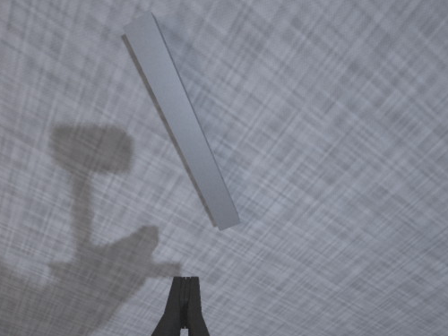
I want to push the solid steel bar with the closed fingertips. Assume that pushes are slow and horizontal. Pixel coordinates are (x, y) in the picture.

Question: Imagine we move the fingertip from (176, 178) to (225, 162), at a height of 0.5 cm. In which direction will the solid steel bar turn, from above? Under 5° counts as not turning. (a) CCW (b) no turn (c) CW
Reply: a

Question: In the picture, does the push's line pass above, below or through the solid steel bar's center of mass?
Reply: Below it

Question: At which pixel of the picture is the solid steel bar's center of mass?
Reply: (192, 140)

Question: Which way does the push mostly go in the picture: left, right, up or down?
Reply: right
